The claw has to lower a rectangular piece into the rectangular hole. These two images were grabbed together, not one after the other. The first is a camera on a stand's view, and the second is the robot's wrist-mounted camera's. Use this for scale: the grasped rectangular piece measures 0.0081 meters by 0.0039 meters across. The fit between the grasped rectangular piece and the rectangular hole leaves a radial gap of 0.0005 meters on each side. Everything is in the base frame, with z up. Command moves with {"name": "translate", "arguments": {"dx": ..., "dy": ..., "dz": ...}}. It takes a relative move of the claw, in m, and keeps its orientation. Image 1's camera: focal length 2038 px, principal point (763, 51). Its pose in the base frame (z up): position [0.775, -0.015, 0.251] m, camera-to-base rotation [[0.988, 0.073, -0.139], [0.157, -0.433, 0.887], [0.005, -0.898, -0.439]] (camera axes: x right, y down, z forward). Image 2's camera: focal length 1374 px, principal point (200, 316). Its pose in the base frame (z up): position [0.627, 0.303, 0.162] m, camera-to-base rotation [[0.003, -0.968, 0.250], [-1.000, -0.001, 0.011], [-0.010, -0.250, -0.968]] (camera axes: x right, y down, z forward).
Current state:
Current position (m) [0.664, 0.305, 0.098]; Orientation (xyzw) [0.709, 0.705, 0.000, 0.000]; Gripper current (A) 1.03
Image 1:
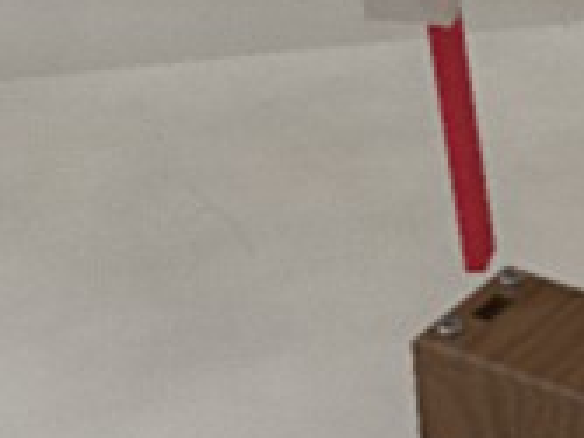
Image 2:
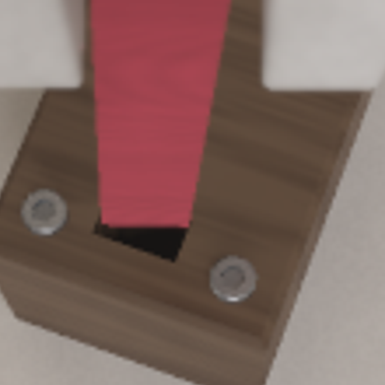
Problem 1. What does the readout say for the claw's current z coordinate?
0.098 m
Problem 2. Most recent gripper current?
1.03 A
